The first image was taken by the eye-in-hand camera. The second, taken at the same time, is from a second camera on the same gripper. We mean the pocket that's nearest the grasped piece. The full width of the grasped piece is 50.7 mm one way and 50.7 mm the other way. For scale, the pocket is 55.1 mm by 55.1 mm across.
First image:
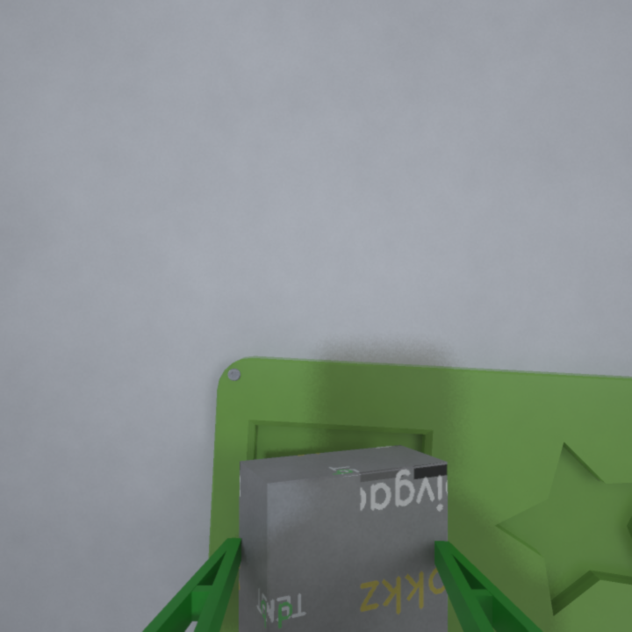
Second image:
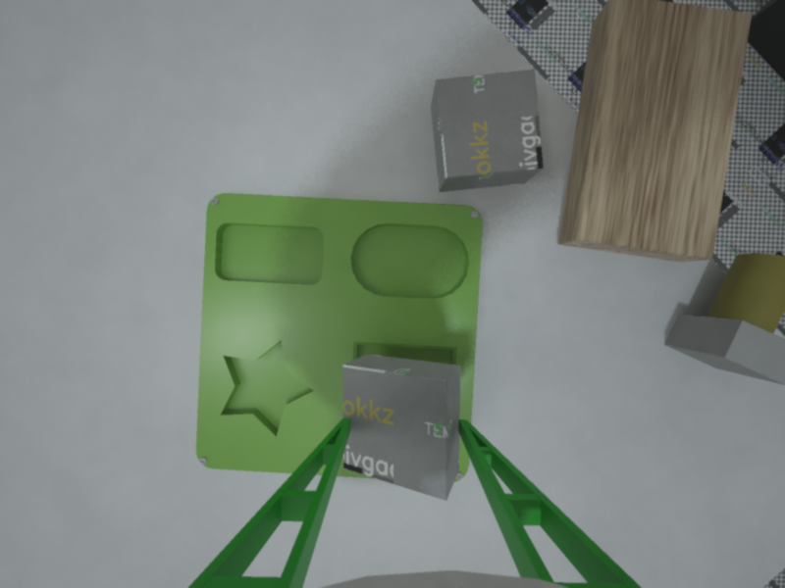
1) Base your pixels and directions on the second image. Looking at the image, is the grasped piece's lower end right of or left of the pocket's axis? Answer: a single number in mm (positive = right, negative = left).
3.7
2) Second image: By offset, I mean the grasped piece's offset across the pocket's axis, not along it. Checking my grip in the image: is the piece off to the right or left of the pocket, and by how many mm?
Right, 3.7 mm
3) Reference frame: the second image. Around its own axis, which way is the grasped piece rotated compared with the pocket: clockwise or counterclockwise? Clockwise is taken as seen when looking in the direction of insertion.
counterclockwise
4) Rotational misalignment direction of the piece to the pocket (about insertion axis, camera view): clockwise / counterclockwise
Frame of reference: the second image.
counterclockwise
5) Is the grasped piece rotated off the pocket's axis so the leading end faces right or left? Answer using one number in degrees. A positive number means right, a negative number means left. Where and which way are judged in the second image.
25
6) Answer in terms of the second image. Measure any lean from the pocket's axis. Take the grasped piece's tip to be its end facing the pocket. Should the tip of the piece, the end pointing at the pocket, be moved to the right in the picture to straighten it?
No
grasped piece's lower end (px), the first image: [324, 541]
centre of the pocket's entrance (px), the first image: [335, 516]
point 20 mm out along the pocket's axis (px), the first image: [337, 543]
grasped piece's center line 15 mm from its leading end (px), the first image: [348, 561]
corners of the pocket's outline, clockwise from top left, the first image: [254, 426], [426, 435], [416, 606], [245, 596]
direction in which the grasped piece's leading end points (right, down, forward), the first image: [-0.41, 0.02, 0.91]
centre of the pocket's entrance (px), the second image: [402, 395]
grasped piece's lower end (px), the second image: [410, 408]
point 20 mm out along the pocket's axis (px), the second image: [403, 409]
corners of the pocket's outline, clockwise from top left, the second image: [357, 345], [453, 350], [448, 446], [352, 440]
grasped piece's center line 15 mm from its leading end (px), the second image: [398, 420]
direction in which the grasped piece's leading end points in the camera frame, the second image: [0.43, -0.04, 0.90]
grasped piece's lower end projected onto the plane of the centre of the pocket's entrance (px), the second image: [409, 395]
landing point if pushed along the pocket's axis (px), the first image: [324, 516]
